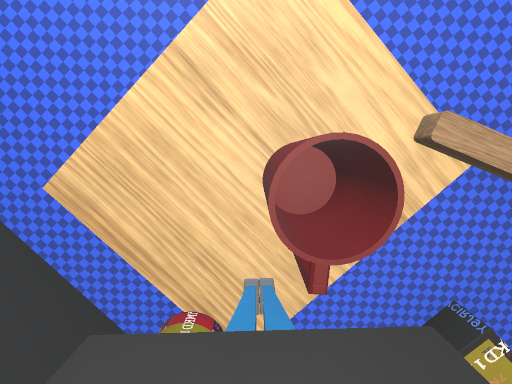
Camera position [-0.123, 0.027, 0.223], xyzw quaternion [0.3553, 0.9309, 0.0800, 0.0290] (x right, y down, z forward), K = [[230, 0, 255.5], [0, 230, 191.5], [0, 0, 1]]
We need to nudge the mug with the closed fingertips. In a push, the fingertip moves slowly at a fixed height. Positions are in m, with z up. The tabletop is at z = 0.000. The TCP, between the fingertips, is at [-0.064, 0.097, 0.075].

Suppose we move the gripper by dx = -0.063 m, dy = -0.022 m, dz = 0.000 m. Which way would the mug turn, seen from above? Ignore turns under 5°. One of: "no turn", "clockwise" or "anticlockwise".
clockwise

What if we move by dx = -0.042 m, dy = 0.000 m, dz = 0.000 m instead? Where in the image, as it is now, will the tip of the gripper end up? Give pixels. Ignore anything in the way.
[305, 245]

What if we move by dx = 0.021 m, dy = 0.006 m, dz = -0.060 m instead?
[246, 266]

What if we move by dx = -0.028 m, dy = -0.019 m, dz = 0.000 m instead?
[271, 238]

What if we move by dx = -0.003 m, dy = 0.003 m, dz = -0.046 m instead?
[262, 255]

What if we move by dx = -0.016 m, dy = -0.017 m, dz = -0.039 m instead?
[258, 232]

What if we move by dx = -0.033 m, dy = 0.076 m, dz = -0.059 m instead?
[334, 282]

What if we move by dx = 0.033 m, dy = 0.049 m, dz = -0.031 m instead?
[267, 324]

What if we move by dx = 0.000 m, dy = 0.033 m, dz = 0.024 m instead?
[294, 341]
